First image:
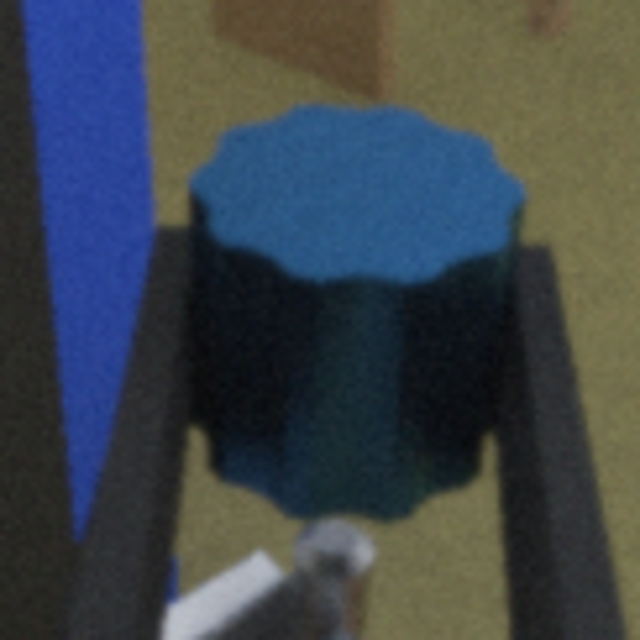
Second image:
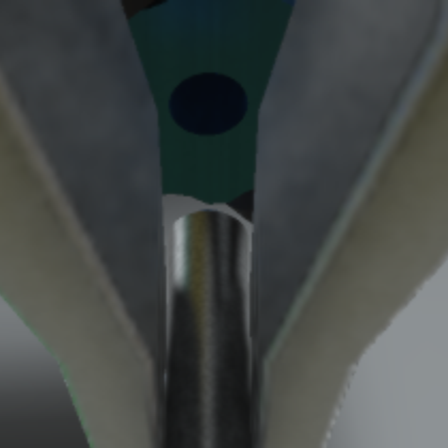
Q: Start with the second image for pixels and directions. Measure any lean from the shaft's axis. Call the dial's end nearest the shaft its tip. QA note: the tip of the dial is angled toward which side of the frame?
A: Right
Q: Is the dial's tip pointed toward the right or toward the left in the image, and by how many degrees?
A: Toward the right, 2.0°
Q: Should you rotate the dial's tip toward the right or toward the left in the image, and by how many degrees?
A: Toward the left, 2.0°
